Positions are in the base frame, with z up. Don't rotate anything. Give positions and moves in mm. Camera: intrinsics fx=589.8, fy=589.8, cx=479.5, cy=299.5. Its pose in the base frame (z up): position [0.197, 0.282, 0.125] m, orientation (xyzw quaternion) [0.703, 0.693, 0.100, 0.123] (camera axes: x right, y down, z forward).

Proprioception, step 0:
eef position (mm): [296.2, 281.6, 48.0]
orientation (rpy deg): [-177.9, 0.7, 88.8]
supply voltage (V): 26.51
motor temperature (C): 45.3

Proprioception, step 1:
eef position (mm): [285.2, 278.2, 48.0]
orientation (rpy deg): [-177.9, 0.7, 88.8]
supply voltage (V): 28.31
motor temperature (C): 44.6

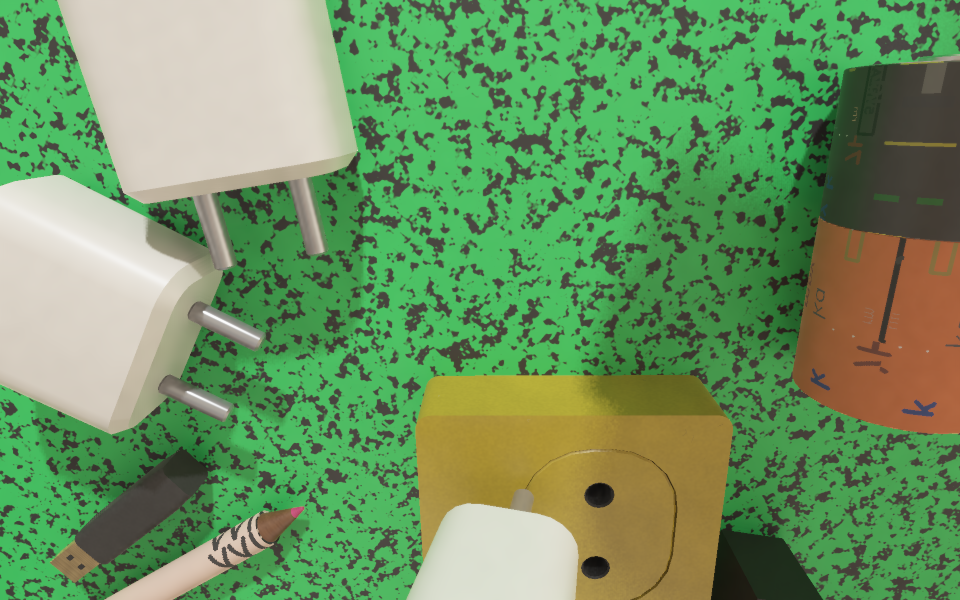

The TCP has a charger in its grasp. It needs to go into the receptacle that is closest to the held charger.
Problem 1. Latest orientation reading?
[-177.9, 0.7, 88.8]
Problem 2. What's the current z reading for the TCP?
48.0
